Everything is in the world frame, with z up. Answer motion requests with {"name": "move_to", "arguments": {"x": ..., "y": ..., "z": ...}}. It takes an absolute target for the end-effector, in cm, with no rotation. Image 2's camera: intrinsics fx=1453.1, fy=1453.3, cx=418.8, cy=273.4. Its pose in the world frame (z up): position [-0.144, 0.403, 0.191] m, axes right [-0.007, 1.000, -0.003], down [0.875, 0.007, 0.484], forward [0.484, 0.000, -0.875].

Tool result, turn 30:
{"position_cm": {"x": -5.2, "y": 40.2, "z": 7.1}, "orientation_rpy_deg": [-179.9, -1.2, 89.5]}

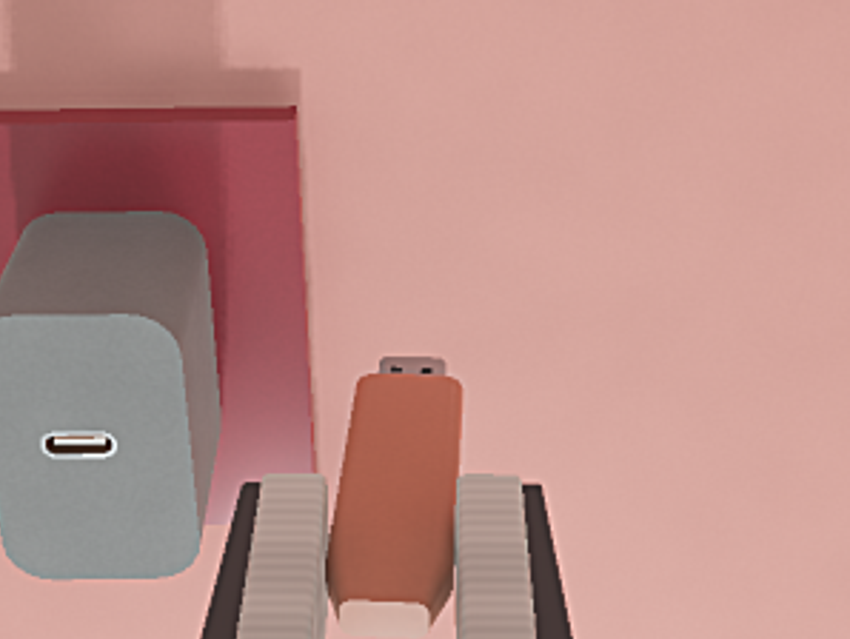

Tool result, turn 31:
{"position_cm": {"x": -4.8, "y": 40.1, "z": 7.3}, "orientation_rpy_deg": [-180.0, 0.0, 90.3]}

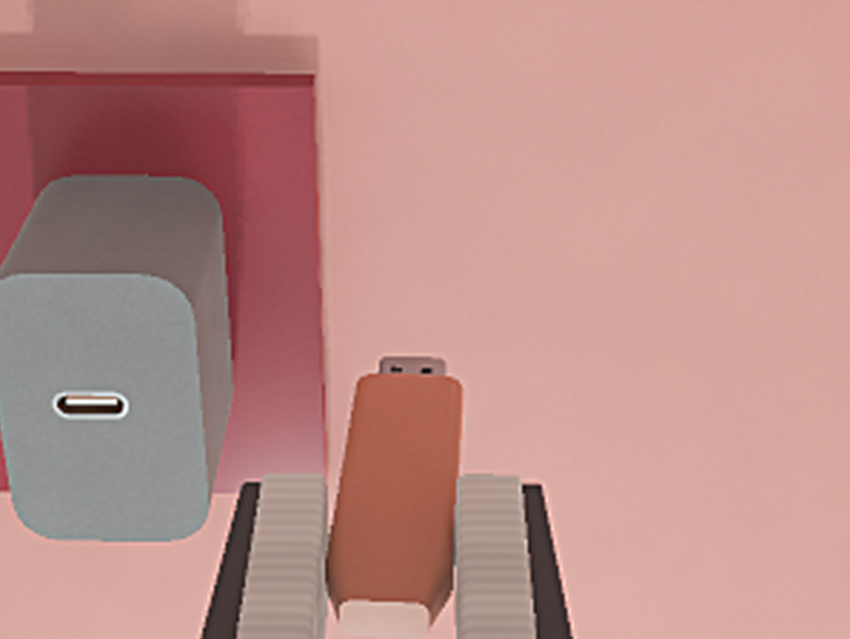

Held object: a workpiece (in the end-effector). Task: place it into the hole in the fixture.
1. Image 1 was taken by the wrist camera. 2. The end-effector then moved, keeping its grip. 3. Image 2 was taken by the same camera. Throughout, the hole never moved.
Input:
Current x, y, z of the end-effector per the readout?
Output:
{"x": -4.8, "y": 40.1, "z": 7.3}
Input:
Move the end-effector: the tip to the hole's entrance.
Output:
{"name": "move_to", "arguments": {"x": -3.7, "y": 35.9, "z": 6.7}}
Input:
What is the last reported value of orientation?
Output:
[-180.0, 0.0, 90.3]
